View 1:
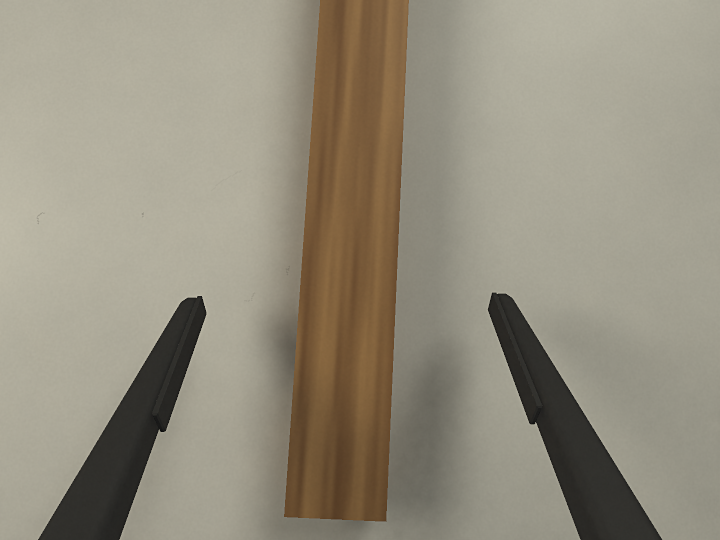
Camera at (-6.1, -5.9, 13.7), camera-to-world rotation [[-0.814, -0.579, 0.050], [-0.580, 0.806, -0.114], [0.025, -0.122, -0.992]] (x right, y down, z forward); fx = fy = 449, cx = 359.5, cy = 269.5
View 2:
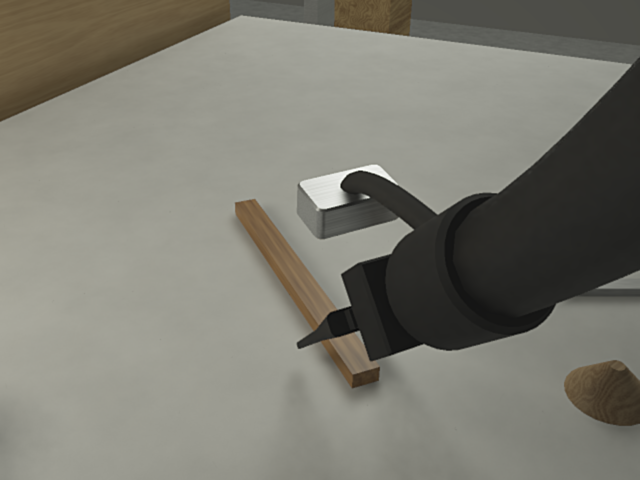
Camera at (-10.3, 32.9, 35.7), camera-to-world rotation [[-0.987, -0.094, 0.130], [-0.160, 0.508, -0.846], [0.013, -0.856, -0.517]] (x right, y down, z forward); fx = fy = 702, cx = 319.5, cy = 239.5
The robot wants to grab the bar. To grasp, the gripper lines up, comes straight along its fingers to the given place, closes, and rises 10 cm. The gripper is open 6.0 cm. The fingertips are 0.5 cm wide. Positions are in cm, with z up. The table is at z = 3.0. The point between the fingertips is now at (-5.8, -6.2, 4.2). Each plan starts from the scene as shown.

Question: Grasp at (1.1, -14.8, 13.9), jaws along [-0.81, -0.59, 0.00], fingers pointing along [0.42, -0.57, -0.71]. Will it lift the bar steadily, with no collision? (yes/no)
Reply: no

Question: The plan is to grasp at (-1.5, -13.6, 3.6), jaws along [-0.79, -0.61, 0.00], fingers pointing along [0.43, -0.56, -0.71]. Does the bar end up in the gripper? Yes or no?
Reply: Yes

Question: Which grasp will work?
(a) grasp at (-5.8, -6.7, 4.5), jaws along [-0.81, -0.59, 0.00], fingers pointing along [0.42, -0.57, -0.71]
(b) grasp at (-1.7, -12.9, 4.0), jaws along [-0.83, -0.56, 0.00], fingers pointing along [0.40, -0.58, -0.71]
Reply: (b)
